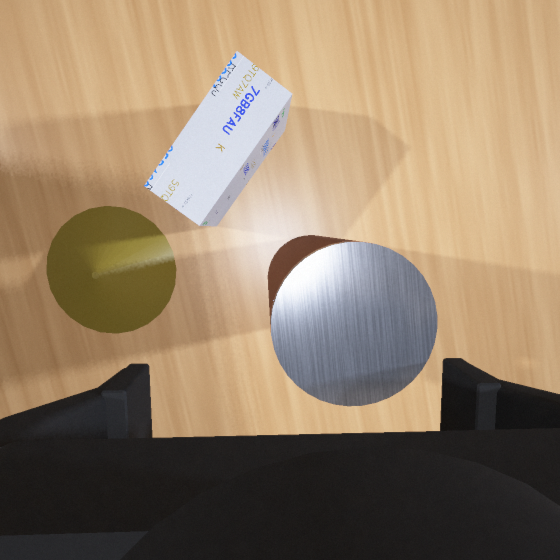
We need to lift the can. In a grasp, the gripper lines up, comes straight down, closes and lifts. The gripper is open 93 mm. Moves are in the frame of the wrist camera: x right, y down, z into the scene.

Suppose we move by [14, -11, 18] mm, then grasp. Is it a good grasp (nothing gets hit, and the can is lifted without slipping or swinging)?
Yes.

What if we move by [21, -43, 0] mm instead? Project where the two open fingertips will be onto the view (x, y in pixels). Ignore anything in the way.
[218, 268] and [506, 265]

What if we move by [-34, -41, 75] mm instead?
[127, 277] and [315, 275]

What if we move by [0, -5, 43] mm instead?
[183, 362] and [403, 358]

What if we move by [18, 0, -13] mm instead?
[200, 417] and [519, 410]
